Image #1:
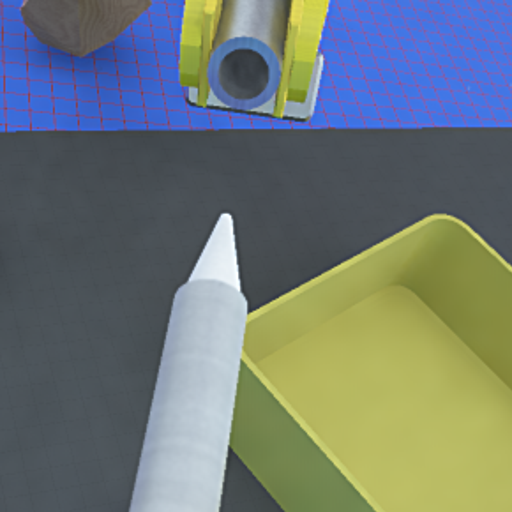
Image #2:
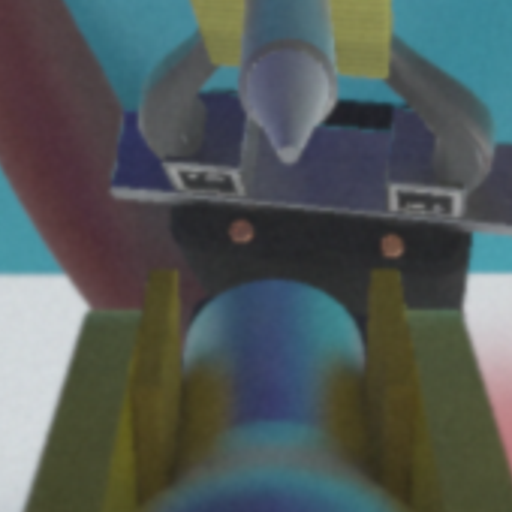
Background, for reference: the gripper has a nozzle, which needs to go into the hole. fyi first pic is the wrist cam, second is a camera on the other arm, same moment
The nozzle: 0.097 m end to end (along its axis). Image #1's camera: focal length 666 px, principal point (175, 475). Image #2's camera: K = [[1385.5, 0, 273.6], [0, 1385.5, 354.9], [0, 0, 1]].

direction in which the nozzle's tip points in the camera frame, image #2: [0.00, 0.53, -0.85]

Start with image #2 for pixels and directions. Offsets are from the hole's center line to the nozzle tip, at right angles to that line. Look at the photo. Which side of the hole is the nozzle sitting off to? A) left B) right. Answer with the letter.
B
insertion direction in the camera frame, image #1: [0.16, -0.87, 0.46]
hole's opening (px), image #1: (243, 74)
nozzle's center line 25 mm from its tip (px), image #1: (208, 318)
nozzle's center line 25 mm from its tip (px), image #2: (288, 78)
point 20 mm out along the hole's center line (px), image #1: (232, 132)

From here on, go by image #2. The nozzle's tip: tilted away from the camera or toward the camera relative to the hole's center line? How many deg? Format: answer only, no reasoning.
1 degree away
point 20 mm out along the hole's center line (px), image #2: (273, 257)
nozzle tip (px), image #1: (225, 218)

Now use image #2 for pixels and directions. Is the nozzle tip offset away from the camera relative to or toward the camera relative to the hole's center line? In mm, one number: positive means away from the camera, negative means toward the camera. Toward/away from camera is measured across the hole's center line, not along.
-1.0

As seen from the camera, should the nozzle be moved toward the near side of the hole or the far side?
far
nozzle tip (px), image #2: (289, 155)
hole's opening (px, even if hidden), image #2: (273, 359)
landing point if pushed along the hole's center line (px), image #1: (251, 80)
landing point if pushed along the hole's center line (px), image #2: (293, 349)

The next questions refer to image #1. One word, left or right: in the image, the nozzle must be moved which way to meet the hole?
left

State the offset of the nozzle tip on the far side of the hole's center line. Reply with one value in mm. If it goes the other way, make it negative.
0.9

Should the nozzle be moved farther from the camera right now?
No
